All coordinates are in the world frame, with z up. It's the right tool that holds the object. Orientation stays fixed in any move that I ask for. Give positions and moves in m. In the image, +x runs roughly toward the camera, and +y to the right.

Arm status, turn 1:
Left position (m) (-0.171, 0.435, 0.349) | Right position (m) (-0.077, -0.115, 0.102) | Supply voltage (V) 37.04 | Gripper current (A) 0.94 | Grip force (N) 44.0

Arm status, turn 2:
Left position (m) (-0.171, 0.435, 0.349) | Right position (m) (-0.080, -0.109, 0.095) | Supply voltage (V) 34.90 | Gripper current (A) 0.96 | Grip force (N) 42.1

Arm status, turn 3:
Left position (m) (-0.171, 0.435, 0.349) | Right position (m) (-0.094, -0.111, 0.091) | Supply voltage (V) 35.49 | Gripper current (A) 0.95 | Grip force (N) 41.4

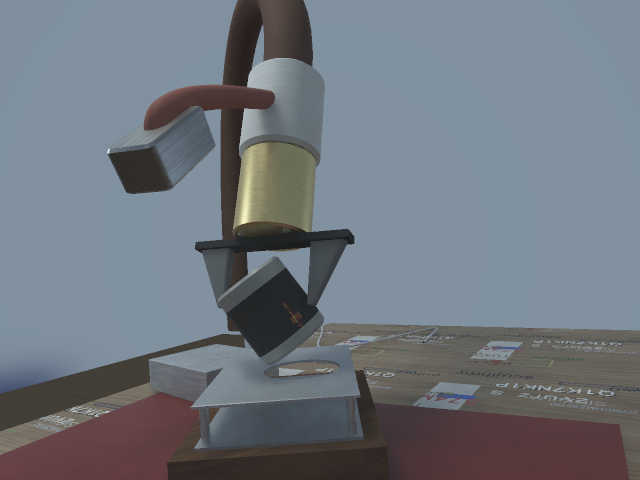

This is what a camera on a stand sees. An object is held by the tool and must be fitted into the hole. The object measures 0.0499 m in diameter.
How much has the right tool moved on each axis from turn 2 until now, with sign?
(-0.014, -0.002, -0.004)
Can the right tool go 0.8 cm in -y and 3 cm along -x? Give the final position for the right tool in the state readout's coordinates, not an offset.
(-0.124, -0.119, 0.091)
